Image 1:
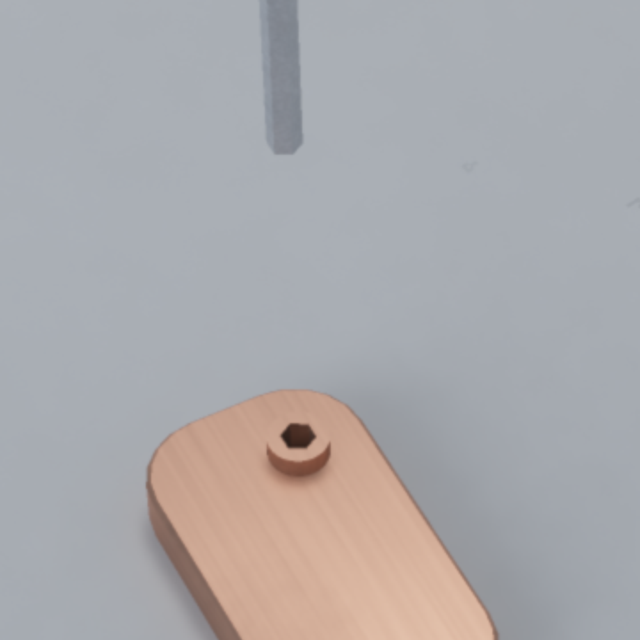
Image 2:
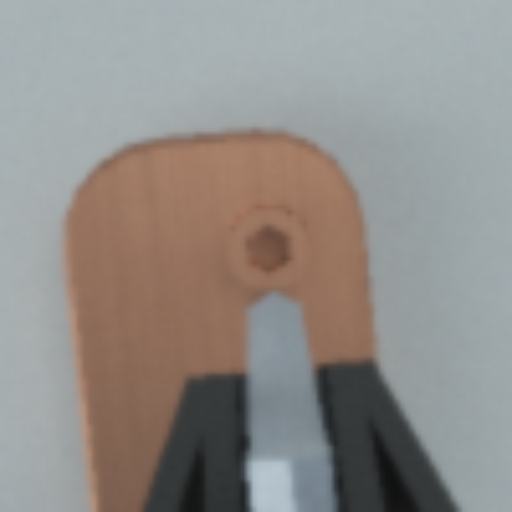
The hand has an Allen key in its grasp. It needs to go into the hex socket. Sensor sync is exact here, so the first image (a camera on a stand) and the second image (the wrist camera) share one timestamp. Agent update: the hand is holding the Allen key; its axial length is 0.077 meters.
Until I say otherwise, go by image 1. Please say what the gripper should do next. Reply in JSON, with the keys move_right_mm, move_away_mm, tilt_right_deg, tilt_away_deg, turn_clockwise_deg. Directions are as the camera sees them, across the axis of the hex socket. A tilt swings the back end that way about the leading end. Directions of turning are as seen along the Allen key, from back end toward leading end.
{"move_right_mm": 0.0, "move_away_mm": -0.1, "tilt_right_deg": 0, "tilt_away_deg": 0, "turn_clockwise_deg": 0}
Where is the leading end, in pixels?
[284, 144]
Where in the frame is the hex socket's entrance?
[298, 436]
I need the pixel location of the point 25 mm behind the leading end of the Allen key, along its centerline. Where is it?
[278, 15]
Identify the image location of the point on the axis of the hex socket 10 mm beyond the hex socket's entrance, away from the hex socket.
[296, 395]
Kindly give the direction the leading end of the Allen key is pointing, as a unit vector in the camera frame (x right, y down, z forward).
[0.01, 0.60, 0.80]
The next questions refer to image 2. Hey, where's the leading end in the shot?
[275, 320]
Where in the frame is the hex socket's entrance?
[268, 249]
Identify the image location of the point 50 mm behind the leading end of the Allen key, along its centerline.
[285, 419]
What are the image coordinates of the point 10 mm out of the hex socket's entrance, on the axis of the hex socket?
[269, 257]
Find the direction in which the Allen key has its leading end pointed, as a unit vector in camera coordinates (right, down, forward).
[-0.08, -0.13, 0.99]
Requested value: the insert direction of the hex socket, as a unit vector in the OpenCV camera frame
[-0.08, -0.13, 0.99]
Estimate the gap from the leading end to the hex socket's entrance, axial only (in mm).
65 mm
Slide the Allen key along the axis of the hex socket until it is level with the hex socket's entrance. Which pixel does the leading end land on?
[268, 248]
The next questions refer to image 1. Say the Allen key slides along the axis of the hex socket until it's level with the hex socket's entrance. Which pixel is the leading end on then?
[297, 435]
